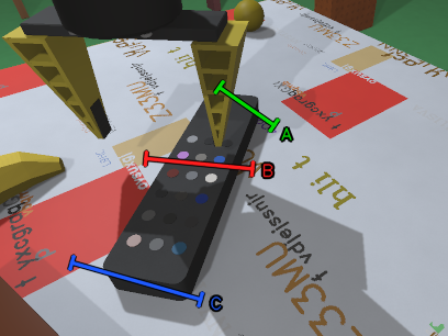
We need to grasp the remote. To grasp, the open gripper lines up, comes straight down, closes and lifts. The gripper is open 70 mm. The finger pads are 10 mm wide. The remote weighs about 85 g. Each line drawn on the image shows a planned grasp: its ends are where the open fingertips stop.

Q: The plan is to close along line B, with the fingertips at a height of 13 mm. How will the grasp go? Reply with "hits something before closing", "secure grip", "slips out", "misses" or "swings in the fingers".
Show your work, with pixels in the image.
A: Open fingertips: [145, 158] and [252, 168]
Way in: clear.
The fingers overlap it by 4 mm from their tips.
Width at the pads: 41 mm
Once gripped, the pads press on it head-on.
Weight: about 85 g
Center of mass: [201, 171], 3 mm horizontally from the middle of where it's gripped
The pads can hold that.
Answer: secure grip
